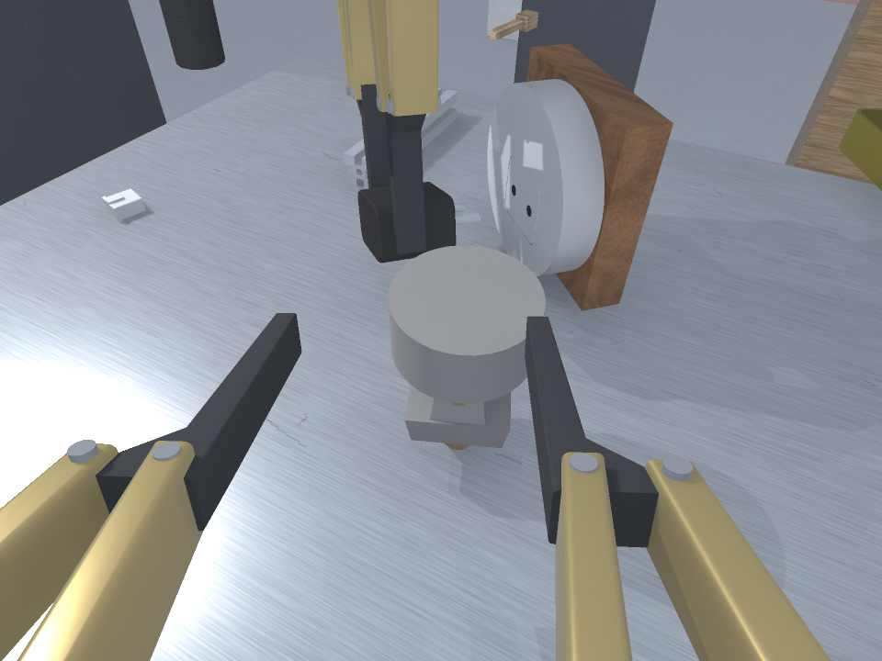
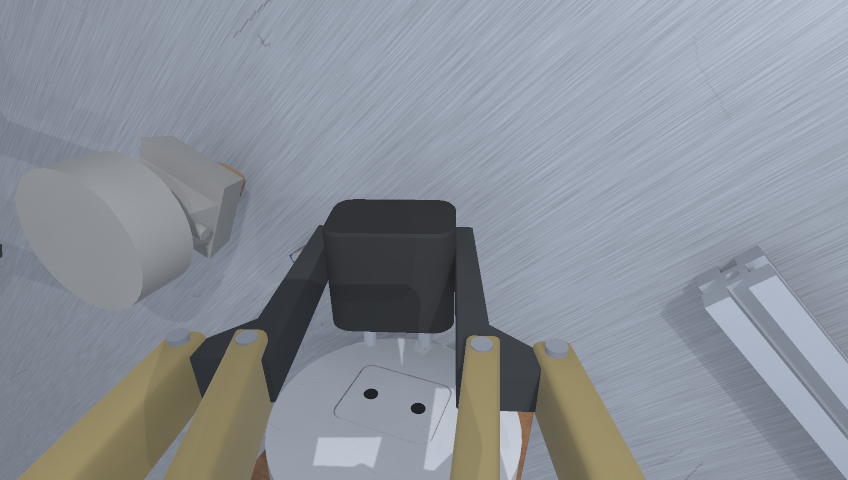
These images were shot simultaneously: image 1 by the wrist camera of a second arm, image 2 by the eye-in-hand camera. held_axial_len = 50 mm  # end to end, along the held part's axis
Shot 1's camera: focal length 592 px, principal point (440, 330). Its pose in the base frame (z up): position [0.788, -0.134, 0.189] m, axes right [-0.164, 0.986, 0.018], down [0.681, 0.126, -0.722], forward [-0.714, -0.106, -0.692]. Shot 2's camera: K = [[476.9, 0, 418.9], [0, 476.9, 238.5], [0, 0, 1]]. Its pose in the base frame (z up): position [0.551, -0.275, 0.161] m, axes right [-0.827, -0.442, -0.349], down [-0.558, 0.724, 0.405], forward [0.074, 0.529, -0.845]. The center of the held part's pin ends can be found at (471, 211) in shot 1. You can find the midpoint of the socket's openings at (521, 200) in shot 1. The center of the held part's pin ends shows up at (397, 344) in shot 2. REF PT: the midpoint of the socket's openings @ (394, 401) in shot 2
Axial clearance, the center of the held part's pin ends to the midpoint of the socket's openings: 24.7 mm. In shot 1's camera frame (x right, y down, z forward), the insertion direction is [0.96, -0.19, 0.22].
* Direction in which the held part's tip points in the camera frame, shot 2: [0.02, 0.89, 0.46]
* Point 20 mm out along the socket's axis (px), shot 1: (481, 206)

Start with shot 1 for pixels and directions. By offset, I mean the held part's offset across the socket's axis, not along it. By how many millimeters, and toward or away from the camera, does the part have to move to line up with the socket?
1.3 mm toward the camera.

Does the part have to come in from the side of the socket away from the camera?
Yes

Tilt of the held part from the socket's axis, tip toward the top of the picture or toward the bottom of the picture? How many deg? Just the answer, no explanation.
Down, 1°

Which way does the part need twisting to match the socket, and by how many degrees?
Clockwise, 17°

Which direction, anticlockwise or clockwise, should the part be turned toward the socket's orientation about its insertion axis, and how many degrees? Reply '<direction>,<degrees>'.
clockwise,17

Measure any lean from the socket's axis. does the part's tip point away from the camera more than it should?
yes
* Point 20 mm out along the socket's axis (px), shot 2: (394, 358)
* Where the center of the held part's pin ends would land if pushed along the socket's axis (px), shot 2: (396, 397)
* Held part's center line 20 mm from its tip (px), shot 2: (395, 297)

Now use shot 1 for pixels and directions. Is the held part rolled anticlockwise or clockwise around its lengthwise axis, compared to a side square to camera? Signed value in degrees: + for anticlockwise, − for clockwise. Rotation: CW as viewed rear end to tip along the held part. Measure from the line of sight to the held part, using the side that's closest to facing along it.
-17

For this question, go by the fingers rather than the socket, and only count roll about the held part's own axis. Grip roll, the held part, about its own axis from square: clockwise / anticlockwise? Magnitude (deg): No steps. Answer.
0°

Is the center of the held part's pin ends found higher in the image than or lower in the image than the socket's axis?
Lower
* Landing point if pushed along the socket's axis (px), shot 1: (520, 204)
